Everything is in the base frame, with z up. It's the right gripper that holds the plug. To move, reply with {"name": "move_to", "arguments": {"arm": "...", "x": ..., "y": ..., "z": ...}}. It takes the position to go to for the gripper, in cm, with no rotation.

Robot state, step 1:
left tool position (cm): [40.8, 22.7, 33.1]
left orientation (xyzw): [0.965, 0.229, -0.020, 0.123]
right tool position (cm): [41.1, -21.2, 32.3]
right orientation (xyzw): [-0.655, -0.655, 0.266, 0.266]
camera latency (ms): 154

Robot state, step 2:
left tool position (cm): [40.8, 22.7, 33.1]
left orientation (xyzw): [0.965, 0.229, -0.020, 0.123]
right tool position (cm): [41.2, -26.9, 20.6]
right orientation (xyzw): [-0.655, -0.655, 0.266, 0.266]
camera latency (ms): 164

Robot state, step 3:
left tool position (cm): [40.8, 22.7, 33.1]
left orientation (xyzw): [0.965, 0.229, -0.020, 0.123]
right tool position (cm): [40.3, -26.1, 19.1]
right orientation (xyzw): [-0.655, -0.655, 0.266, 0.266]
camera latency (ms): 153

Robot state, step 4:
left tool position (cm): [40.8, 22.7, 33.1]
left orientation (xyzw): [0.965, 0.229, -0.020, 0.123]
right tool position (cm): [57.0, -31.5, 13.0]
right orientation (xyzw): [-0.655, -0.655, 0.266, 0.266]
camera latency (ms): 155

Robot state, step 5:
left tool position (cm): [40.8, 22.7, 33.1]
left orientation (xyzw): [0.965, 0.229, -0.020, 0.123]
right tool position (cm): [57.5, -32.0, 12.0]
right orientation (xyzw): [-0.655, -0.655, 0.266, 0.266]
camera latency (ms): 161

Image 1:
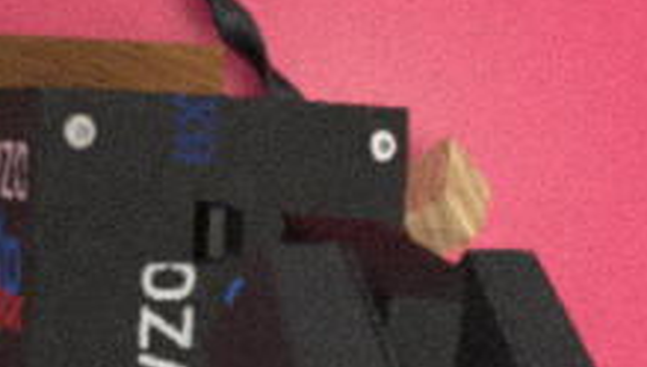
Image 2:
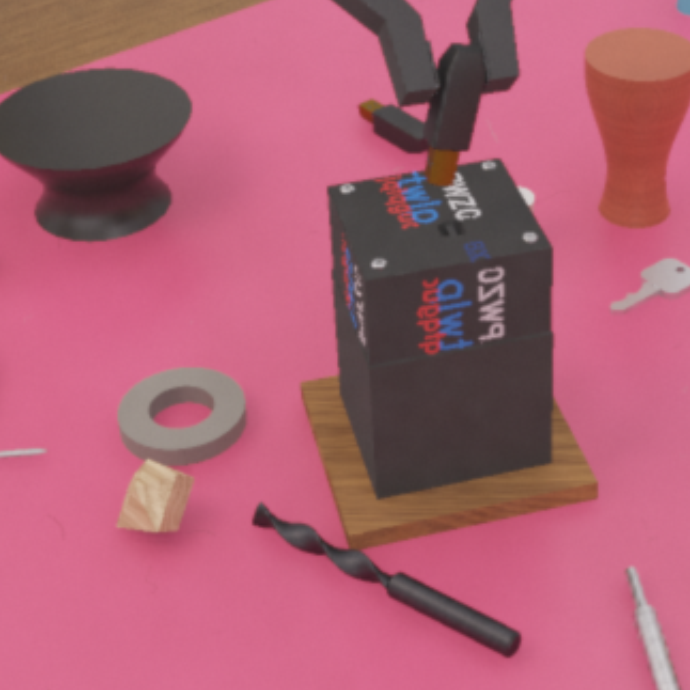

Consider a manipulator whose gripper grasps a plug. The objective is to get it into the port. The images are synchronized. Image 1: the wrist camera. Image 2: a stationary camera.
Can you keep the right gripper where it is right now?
{"name": "move_to", "arguments": {"arm": "right", "x": 57.5, "y": -32.0, "z": 12.0}}
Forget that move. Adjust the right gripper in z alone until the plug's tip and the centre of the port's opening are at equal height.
{"name": "move_to", "arguments": {"arm": "right", "x": 57.5, "y": -32.0, "z": 10.2}}
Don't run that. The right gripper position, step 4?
[57.0, -31.5, 13.0]
